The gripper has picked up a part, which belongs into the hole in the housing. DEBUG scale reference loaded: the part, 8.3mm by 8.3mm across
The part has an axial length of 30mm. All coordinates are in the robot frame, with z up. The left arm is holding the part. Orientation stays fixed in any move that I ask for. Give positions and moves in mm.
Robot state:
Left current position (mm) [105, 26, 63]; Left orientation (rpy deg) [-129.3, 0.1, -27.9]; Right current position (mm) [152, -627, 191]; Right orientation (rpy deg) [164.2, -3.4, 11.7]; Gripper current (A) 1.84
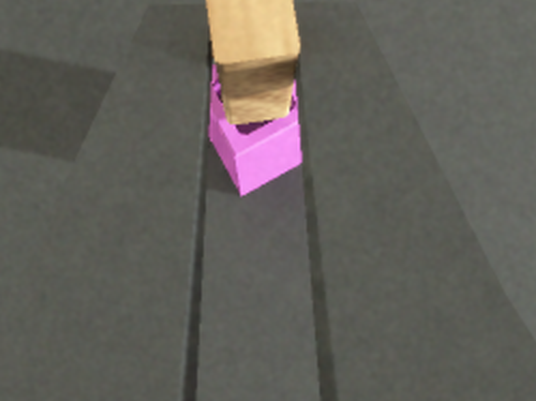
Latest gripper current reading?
1.84 A
